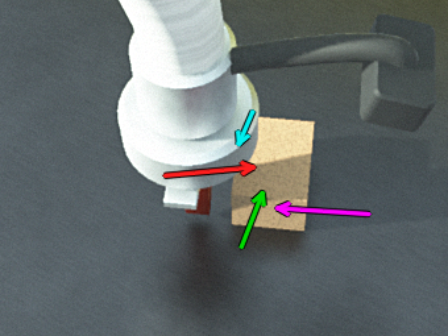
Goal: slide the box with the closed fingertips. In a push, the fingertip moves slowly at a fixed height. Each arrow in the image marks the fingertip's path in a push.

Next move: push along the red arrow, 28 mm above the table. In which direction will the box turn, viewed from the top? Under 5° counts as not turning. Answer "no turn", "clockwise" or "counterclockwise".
no turn
